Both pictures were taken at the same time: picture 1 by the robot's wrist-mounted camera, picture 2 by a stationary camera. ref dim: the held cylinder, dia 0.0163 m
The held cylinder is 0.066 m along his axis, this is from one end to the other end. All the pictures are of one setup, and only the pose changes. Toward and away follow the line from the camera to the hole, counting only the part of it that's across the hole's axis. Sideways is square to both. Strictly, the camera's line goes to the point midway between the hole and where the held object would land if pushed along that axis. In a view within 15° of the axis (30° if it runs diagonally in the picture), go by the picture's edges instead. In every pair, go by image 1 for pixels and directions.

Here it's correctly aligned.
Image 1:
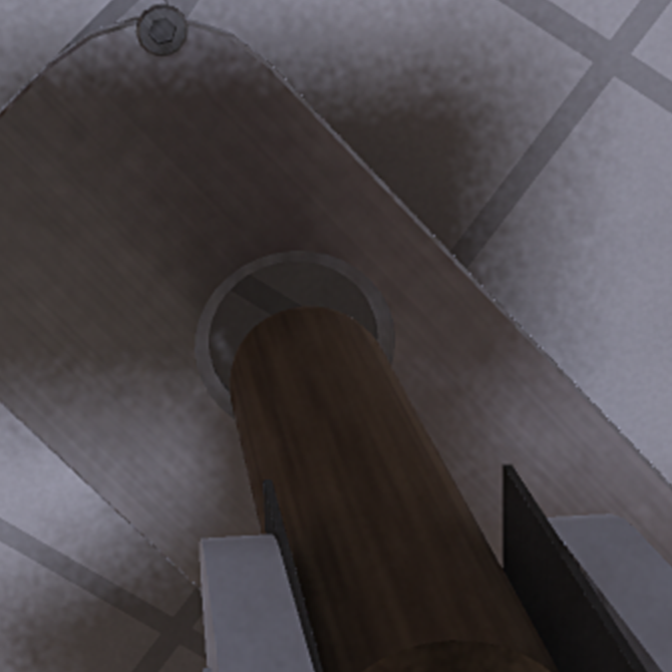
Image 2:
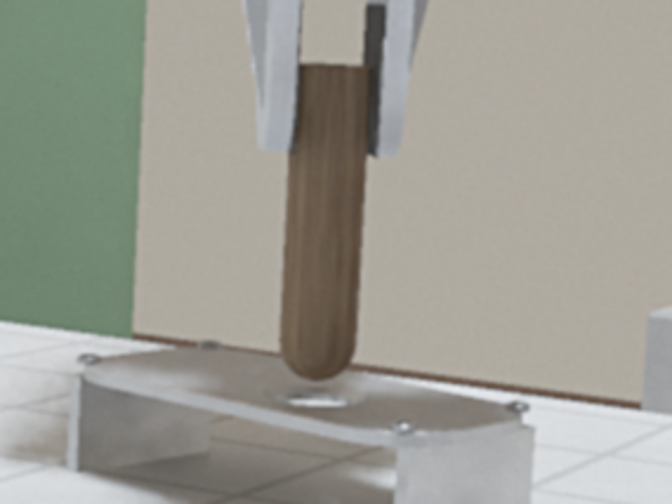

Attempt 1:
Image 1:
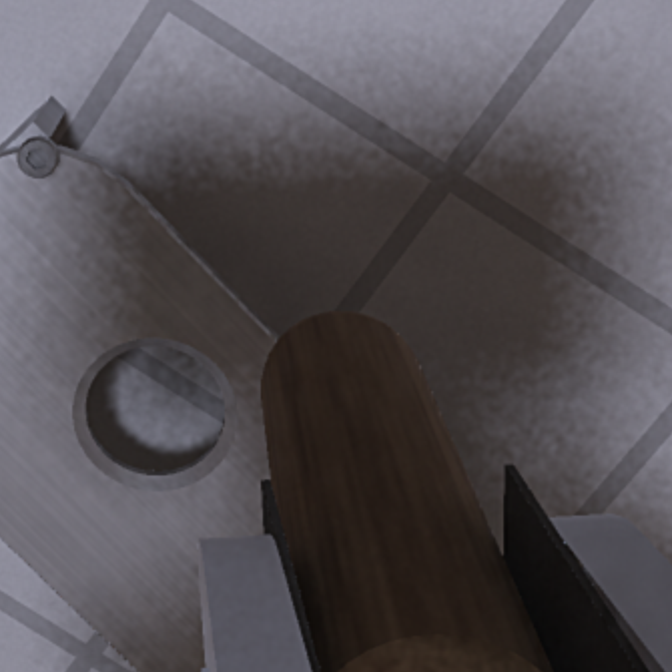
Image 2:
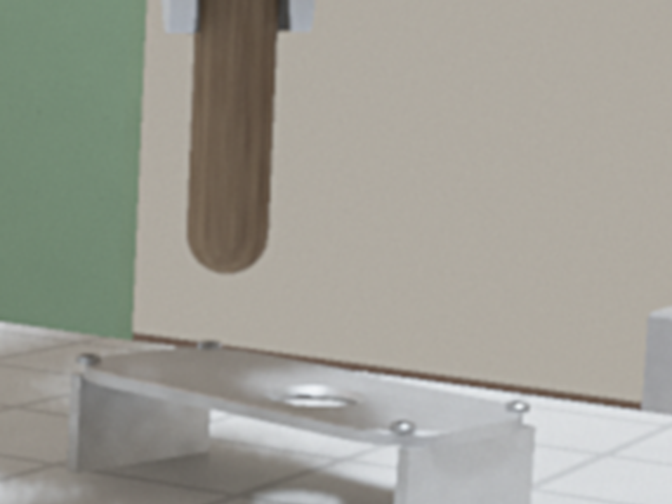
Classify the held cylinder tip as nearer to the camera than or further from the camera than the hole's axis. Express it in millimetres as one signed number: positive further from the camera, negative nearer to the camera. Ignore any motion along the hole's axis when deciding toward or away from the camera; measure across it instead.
-16.6

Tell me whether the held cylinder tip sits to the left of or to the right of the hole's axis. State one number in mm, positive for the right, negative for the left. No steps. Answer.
21.4
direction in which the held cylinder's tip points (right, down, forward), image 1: [0.13, -0.28, 0.95]
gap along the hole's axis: 27.0 mm
